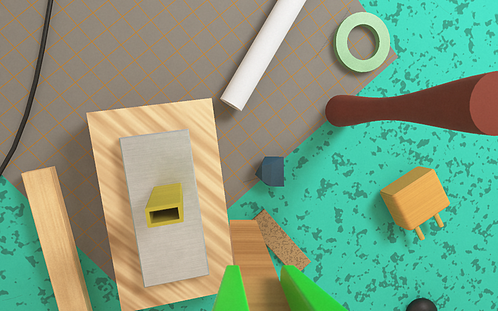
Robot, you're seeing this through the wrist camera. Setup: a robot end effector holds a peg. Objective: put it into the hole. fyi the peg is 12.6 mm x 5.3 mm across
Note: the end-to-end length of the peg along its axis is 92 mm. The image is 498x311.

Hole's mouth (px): (164, 215)
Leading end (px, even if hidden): (242, 224)
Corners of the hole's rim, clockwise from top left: (149, 211), (177, 207), (179, 218), (151, 223)
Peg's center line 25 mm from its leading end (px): (247, 243)
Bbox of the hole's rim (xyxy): [149, 207, 179, 223]
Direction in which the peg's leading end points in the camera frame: [-0.09, -0.12, 0.99]
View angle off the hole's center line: 15 degrees
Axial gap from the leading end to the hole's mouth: 2 mm
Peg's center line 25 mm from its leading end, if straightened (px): (252, 242)
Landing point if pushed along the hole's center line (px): (241, 223)
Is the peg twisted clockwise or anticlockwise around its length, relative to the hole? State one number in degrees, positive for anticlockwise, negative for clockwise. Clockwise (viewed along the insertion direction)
-9
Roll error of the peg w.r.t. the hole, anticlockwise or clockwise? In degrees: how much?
9 degrees clockwise
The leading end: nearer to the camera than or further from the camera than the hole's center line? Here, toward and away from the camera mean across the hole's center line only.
Further
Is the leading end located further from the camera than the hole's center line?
Yes
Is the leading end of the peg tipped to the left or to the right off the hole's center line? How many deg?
5 degrees right
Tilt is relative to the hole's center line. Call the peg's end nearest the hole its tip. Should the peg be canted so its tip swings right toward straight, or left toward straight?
Left
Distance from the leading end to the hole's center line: 37 mm
